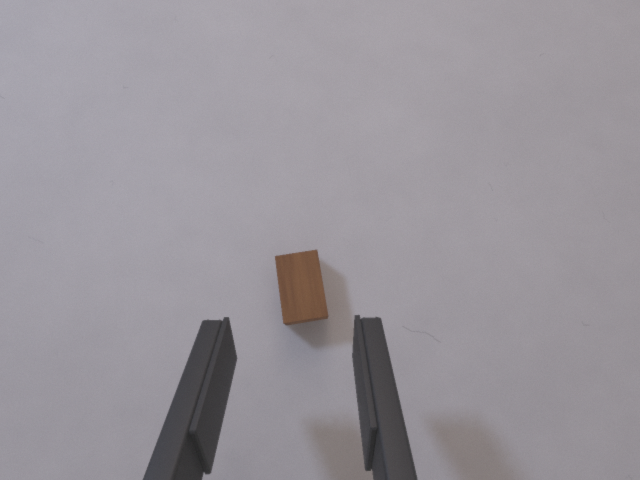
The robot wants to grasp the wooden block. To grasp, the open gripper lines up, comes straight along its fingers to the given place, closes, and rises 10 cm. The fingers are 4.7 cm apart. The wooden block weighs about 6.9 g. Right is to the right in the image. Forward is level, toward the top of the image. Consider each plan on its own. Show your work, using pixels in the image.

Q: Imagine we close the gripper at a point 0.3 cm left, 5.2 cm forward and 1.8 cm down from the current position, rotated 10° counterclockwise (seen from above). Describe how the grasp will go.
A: Open fingertips: (245, 237) and (340, 220)
Their height above the table: 2.7 cm
Way in: clear.
Between the pads: nothing. They close 0.3 cm to the side of it.
Answer: The fingers miss it, and close on air.

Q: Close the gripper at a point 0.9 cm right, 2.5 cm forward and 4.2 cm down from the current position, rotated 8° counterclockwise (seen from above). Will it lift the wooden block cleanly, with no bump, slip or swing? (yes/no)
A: Open fingertips: (273, 299) and (360, 285)
Their height above the table: 0.2 cm
Way in: a finger hits the table at (274, 327).
Answer: no
